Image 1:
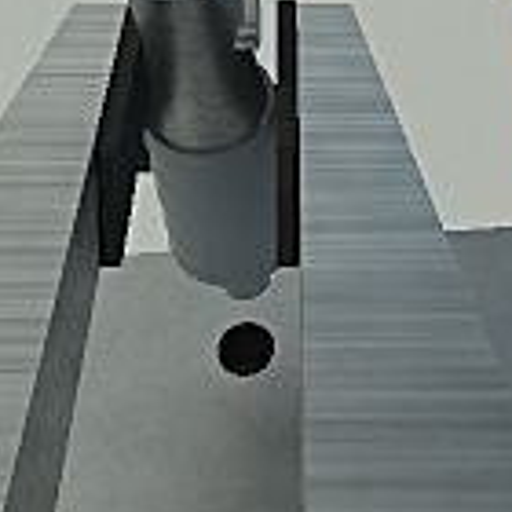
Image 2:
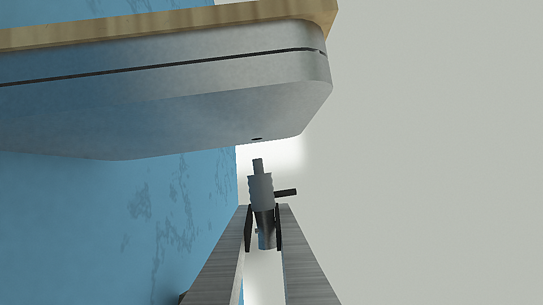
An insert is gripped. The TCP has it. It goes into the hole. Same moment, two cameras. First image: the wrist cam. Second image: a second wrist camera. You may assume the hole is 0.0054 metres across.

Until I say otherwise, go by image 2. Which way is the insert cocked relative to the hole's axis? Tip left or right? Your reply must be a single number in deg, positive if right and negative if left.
0
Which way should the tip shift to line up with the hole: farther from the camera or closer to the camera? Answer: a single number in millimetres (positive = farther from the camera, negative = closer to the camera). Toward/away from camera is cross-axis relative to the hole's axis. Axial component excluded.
-1
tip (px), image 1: [245, 277]
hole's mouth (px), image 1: [245, 348]
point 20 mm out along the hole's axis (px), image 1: [215, 209]
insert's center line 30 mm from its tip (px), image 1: [196, 41]
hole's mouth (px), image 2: [256, 139]
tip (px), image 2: [257, 158]
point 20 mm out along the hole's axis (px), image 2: [262, 181]
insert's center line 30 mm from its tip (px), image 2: [266, 224]
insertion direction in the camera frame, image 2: [-0.14, -0.98, 0.12]
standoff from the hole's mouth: 9 mm
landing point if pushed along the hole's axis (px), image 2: [254, 139]
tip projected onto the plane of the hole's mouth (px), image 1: [258, 338]
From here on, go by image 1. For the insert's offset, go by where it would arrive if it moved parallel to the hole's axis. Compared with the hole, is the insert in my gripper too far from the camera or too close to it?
It's too far from the camera.
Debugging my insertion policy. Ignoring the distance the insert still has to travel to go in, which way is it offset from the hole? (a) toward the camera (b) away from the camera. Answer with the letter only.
b
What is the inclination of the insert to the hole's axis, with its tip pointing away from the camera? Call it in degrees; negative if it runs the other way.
0
